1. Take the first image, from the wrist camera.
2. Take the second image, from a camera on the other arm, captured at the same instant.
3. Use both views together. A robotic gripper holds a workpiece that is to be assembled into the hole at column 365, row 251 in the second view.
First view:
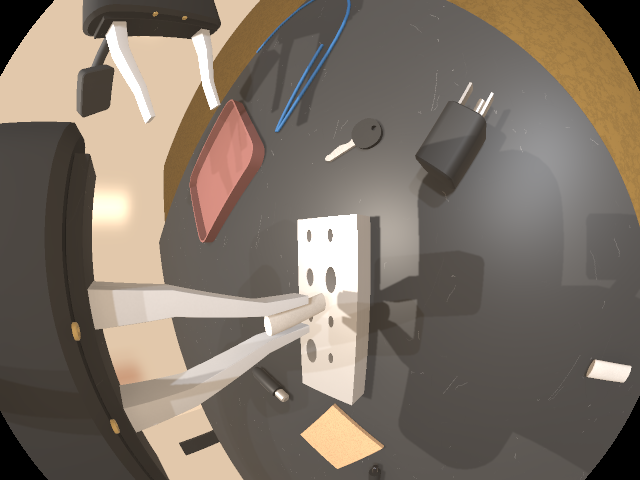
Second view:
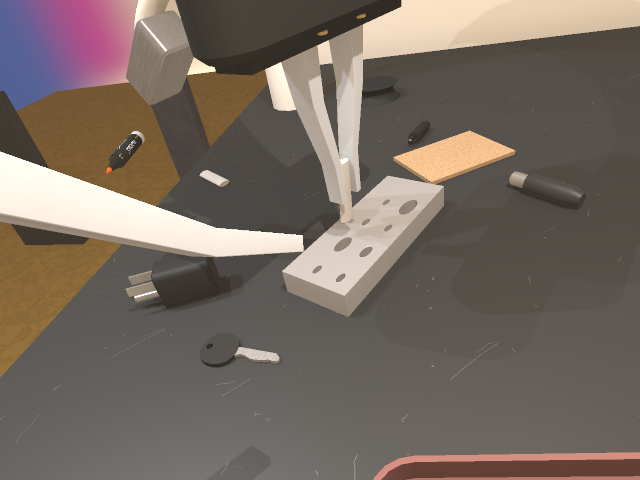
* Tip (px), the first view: (322, 301)
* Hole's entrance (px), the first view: (309, 277)
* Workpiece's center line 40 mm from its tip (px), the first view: (270, 325)
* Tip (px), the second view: (347, 219)
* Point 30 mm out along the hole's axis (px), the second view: (361, 212)
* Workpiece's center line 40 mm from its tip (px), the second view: (342, 164)
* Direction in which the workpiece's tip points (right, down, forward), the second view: [0.10, 0.84, 0.53]
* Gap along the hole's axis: 12.1 mm
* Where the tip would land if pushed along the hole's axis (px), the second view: (349, 234)
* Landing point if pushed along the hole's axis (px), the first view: (334, 297)
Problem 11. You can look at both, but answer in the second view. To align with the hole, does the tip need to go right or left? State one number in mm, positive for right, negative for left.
9.5
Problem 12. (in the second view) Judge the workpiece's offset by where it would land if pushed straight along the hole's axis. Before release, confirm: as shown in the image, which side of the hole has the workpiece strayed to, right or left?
Left
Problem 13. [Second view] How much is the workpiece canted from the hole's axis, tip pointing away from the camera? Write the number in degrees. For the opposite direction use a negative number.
-4
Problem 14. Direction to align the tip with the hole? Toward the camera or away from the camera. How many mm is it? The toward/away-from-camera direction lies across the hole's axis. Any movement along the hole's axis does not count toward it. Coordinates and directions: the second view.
Toward, 21.9 mm
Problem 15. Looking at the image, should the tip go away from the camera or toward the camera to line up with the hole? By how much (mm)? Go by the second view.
Toward, 21.9 mm
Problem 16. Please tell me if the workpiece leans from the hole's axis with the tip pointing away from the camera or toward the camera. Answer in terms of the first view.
Toward
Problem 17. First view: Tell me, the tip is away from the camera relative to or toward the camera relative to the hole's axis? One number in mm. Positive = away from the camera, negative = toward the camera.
-16.1
